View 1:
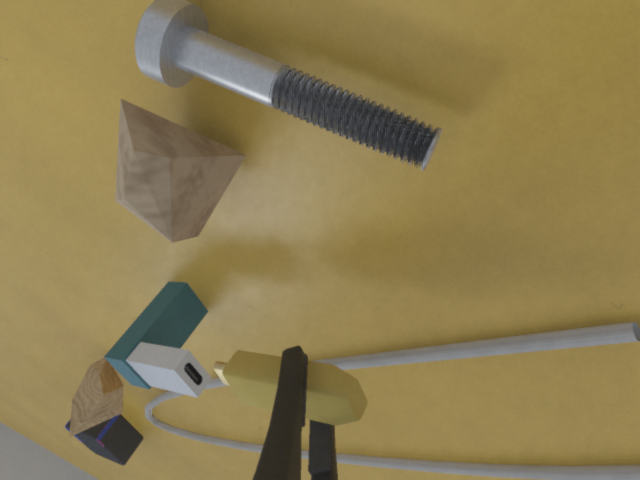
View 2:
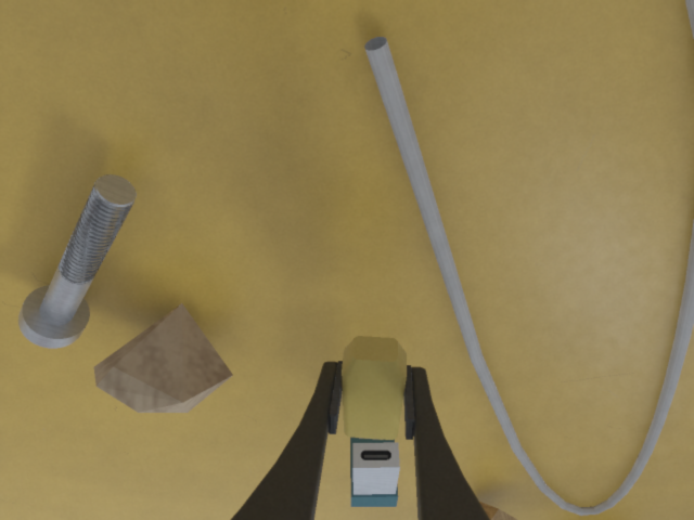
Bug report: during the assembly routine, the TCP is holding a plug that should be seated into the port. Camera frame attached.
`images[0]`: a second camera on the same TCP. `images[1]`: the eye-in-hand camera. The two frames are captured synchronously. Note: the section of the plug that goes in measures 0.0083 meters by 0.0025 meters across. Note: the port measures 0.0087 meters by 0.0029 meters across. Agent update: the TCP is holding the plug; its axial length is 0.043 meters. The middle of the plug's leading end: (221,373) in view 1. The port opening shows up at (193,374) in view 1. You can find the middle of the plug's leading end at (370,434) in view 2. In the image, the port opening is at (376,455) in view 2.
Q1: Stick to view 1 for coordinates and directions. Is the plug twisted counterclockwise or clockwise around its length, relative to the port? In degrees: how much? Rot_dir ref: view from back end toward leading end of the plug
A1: clockwise, 5°
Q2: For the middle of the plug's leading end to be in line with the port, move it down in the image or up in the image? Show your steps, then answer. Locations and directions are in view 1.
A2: Leading end at (221,373), port at (193,374)
Gap along the axis ≈ 11.6 mm
Pushed straight in, it lands at (192,367)
Its miss has a component of 6.2 px up in the image
Scale that way ≈ 3.65 px/mm
Offset = 6.2 / 3.65 = 1.7 mm
Answer: down
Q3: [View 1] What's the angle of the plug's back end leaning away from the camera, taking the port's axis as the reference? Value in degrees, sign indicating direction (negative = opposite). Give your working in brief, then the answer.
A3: If it were straight, the plug would be seen about 45° from end-on
It's seen about 45° from end-on
Its back end leans 45 - 45 = 0°
Answer: 0
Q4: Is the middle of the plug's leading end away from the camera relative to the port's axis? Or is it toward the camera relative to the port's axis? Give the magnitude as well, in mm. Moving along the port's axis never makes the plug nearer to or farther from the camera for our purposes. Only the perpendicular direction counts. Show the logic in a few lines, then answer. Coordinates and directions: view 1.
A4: View 1: leading end at (221,373), port at (193,374)
View 2: leading end at (370,434), port at (376,455)
Let g be the gap along the axis, d the offset away from view 1's camera, and s the offset downward in view 1
s ≈ -1.7 mm
In view 1 it looks 7.1 mm out along the axis: 0.68 g + 0.74 d + 0.01 s = 7.1
In view 2 it looks -1.8 mm across the axis (right is positive): 0.82 d + 0.58 s = -1.8
Solving: g = 11.5 mm, d = -1.0 mm
Answer: toward, 1.0 mm
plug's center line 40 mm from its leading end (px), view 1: (344,397)
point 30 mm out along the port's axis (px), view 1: (273,390)
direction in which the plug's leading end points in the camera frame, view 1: [-0.81, 0.01, 0.58]
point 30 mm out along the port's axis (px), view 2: (379,407)
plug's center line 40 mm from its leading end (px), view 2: (374,357)
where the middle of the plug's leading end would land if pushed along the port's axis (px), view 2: (369,451)
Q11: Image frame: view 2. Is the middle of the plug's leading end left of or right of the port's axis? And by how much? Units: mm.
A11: left, 1.8 mm
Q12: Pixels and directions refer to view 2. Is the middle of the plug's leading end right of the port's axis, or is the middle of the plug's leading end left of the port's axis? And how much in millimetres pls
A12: left, 1.8 mm
